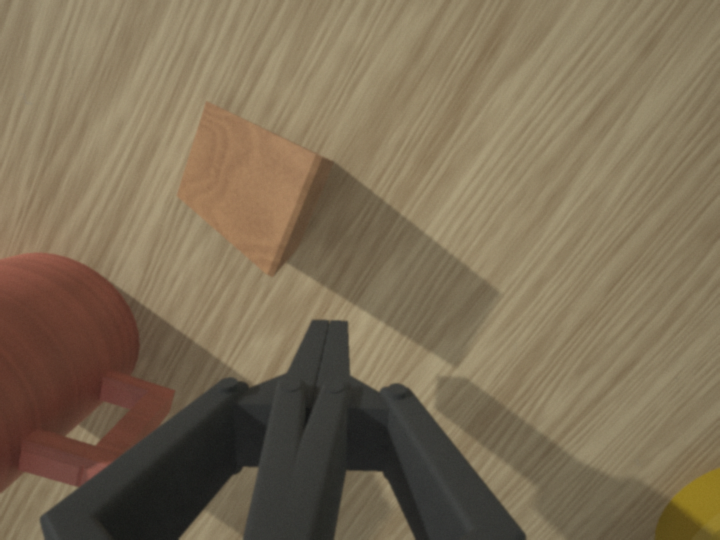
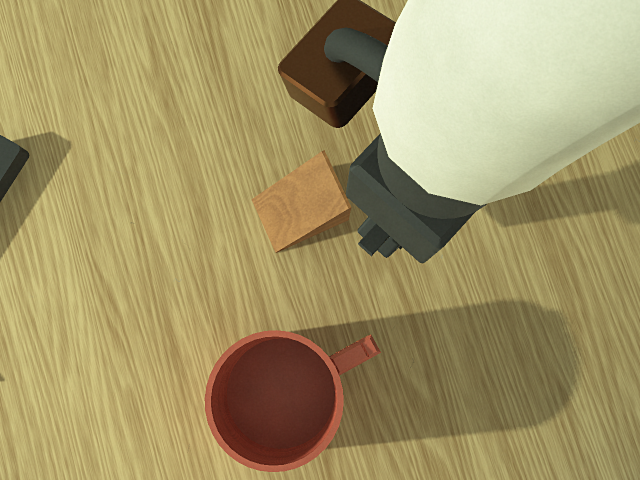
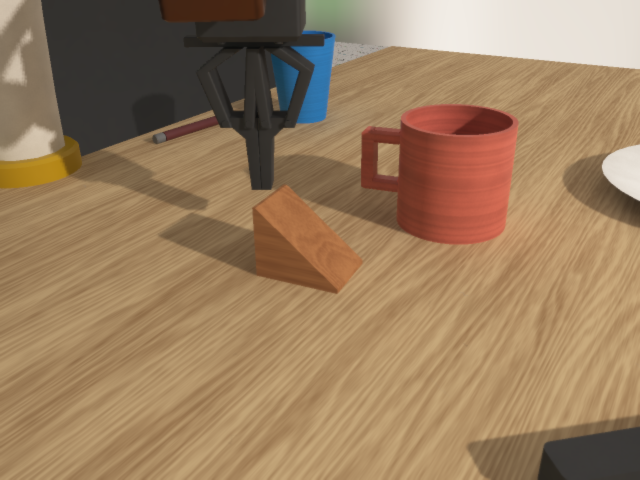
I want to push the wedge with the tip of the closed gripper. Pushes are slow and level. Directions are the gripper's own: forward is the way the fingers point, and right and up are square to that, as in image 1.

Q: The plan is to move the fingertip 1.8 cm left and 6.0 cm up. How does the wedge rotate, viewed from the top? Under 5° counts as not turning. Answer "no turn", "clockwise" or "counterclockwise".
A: counterclockwise

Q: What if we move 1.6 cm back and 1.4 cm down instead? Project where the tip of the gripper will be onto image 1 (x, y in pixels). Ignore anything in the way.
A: [324, 402]

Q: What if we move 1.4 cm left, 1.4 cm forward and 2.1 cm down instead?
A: [299, 371]
